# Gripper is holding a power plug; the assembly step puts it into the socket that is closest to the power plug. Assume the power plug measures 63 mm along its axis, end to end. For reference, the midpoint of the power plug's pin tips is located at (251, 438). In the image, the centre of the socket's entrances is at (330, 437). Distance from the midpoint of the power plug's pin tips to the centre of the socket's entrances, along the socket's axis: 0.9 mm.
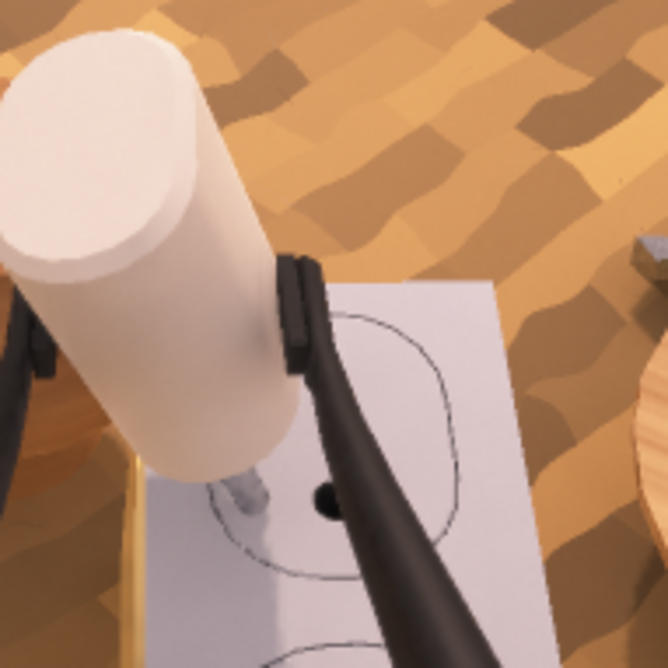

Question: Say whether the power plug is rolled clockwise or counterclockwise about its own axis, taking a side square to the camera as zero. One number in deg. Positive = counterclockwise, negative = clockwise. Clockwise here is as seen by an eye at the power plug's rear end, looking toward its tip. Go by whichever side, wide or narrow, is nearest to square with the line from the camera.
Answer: -23

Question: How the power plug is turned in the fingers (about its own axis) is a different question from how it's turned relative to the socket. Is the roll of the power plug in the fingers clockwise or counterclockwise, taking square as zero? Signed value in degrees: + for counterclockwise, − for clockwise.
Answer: 0

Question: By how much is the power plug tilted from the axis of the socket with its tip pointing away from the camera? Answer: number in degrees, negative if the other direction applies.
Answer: +4

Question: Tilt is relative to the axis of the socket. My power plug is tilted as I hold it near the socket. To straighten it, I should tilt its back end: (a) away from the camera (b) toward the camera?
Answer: a

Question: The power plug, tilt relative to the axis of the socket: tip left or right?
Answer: right

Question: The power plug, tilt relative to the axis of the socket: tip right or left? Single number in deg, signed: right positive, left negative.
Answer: +17
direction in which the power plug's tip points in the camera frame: [0.26, 0.55, 0.79]
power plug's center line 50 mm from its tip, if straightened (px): (270, 191)
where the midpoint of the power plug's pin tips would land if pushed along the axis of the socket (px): (251, 441)
